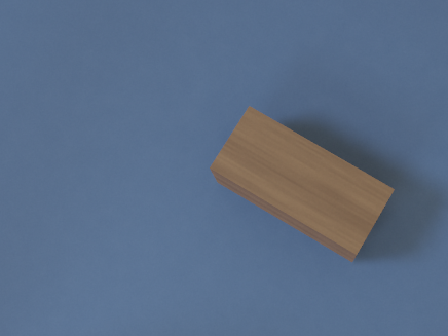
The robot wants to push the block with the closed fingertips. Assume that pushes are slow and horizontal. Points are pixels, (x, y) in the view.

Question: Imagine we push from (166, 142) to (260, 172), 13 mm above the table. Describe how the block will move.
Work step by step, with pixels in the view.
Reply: In the view, it goes mostly right.
The center of mass is at (301, 185).
The push's line passes through the center of mass.
Pushing right, through the center of mass, slides it with almost no turn.
Answer: It slides along with almost no turn.
